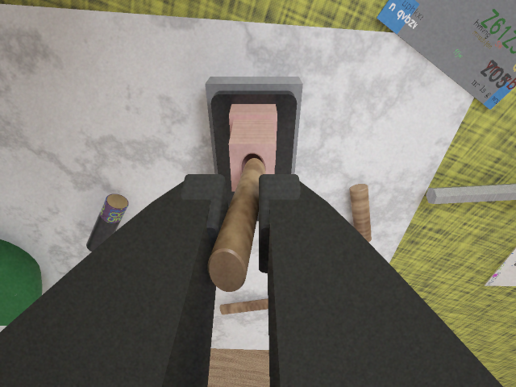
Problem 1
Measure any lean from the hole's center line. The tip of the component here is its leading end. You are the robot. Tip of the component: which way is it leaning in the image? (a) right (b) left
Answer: a
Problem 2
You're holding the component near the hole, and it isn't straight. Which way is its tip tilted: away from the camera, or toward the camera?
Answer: away
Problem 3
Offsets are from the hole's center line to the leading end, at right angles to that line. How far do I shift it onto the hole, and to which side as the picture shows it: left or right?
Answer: 0.9 mm to the left
